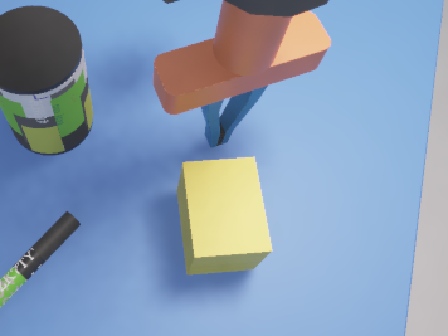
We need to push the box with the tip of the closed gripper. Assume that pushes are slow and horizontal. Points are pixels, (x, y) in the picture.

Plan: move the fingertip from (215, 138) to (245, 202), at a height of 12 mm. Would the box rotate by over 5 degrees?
Yes
